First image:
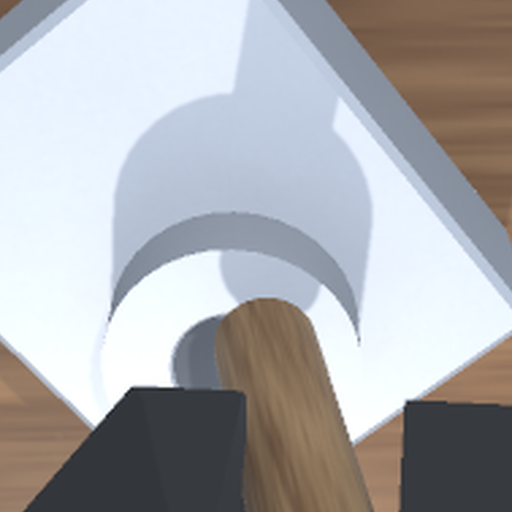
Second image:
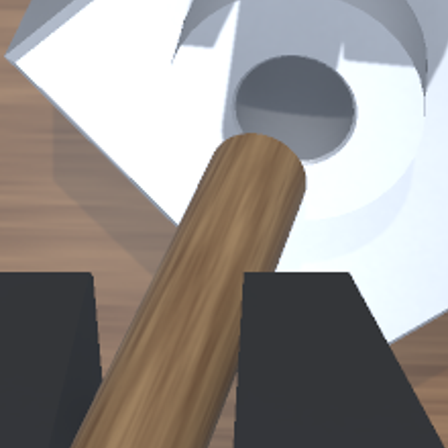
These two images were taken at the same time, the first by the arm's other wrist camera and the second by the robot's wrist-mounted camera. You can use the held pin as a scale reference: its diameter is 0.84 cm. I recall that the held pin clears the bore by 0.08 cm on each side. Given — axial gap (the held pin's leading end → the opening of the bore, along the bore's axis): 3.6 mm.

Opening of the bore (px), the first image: [232, 369]
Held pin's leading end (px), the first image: [265, 344]
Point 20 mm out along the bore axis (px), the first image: [225, 494]
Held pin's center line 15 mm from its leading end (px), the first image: [289, 435]
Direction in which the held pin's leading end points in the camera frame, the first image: [-0.22, -0.51, 0.83]
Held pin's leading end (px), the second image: [257, 177]
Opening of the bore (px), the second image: [294, 111]
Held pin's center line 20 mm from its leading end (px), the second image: [194, 322]
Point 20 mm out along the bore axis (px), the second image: [270, 252]
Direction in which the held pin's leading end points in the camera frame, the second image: [0.21, -0.61, 0.76]
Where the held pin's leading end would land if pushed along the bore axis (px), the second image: [262, 153]
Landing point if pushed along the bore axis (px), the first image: [265, 325]

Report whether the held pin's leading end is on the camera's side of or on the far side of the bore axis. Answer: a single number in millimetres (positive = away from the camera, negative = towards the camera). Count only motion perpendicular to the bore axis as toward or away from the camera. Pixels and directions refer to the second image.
4.6

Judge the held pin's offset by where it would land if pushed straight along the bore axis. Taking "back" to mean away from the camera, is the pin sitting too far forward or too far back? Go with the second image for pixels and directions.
too far back

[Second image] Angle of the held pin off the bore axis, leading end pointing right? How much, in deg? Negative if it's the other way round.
7

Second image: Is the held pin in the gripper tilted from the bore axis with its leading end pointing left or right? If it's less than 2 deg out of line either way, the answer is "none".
Right

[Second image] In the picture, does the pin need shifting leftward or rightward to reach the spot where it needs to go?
It needs shifting rightward.

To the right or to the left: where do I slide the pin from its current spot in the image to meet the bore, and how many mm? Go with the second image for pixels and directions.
To the right, 2.0 mm

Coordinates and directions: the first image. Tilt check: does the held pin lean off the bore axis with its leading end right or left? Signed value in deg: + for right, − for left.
-7
